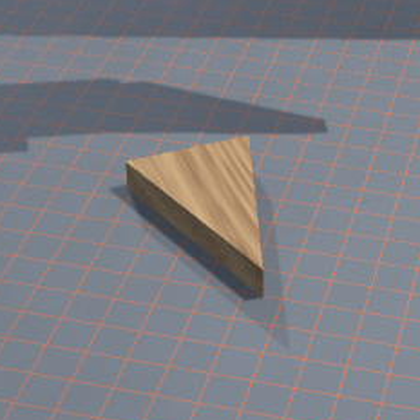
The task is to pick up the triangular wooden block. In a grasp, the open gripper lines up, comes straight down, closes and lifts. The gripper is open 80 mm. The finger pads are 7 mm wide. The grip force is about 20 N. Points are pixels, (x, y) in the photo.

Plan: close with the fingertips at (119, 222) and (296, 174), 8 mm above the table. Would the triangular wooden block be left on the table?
No
